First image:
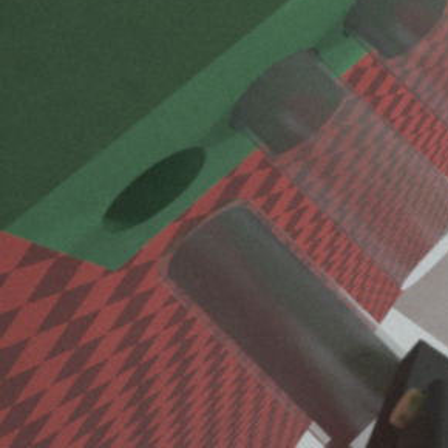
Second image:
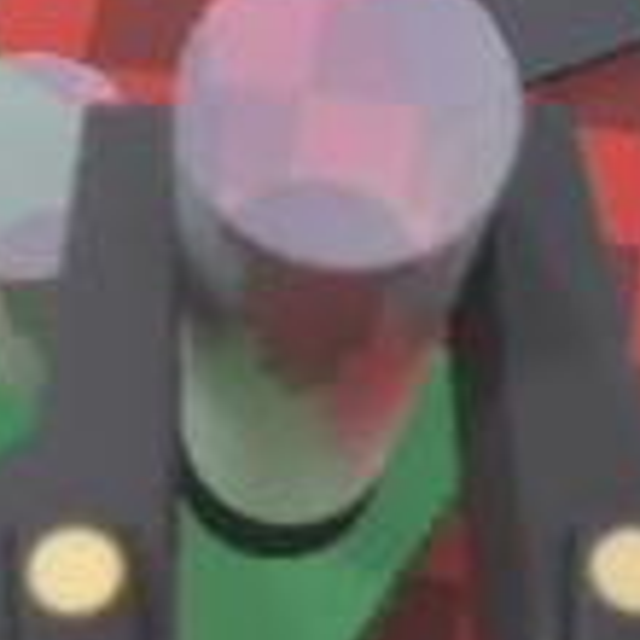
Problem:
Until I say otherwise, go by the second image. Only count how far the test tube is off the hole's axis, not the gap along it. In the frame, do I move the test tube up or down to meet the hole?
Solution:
down
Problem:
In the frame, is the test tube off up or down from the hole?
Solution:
up
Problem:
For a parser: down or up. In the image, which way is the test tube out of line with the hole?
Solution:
up
